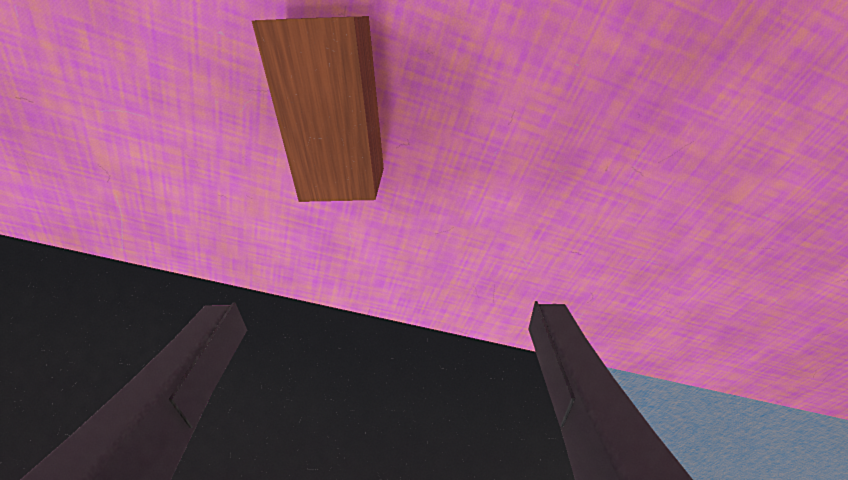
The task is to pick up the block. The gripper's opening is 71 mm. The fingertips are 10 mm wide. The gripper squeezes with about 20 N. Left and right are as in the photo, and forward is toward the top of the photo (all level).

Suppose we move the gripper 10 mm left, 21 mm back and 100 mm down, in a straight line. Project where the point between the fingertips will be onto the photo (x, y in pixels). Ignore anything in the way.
(388, 202)

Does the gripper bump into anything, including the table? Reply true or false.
false

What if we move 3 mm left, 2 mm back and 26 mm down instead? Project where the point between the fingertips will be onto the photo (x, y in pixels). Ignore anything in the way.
(385, 259)

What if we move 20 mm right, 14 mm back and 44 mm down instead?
(451, 254)

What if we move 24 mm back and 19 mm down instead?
(396, 324)

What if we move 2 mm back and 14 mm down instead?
(391, 284)

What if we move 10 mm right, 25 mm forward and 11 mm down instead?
(428, 204)

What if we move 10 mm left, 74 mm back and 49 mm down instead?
(384, 348)

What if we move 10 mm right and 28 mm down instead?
(427, 250)

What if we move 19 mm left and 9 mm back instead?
(316, 340)
